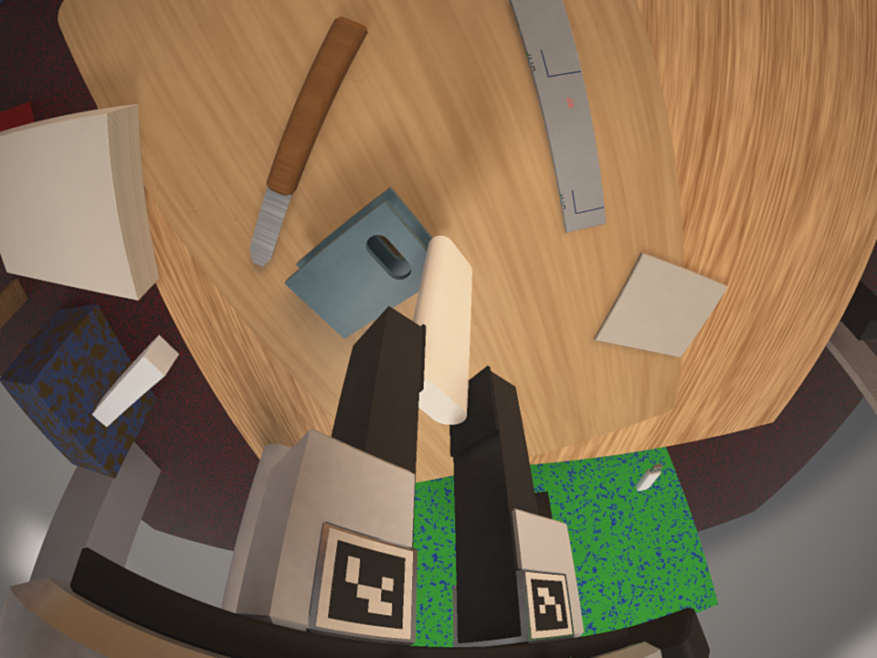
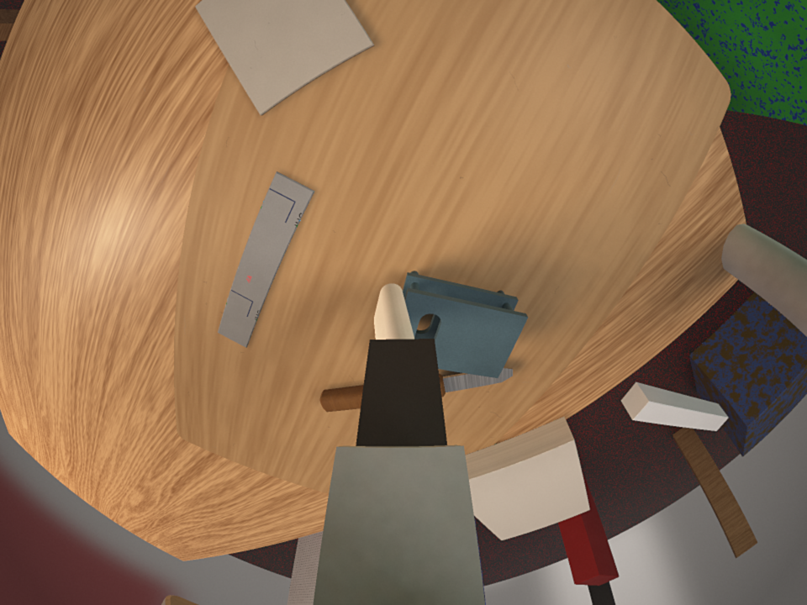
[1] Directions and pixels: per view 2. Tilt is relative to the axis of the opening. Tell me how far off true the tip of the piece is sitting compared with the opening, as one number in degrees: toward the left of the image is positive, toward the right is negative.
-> 7.1°
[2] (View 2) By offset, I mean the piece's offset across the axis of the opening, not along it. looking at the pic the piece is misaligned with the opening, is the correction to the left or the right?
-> to the right
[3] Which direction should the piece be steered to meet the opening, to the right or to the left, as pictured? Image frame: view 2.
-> It should be steered to the right.
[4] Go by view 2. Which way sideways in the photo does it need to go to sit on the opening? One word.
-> right
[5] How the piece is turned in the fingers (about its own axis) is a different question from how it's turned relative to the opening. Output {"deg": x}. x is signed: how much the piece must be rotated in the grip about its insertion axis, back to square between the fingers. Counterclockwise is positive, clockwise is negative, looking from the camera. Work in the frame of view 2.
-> {"deg": 14.8}
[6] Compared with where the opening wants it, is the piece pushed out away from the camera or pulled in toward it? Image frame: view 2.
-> Pulled in
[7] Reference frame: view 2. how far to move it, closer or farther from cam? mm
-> farther, 20 mm
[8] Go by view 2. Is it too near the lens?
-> Yes
